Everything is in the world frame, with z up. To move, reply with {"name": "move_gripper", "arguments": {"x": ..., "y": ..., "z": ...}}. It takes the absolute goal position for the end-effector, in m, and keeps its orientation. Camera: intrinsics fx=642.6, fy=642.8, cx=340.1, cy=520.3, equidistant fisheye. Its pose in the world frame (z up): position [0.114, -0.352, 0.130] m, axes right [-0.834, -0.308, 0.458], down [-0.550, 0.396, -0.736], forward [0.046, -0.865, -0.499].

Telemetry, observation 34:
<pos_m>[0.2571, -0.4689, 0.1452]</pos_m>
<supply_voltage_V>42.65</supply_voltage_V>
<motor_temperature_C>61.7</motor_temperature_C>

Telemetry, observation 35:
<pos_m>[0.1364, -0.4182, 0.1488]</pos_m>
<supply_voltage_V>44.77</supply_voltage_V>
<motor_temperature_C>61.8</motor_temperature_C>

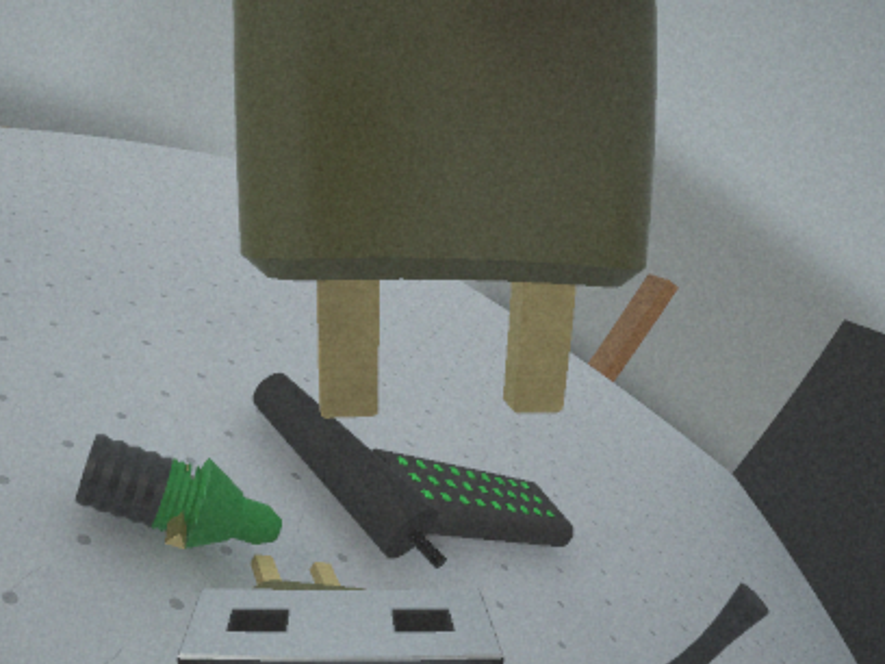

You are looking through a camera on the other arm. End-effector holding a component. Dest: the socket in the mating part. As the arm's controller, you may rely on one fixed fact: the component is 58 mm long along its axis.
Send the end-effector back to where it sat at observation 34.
{"name": "move_gripper", "arguments": {"x": 0.2571, "y": -0.4689, "z": 0.1452}}
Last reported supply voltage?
44.77 V
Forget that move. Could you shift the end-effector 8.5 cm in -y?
{"name": "move_gripper", "arguments": {"x": 0.1364, "y": -0.5032, "z": 0.1488}}
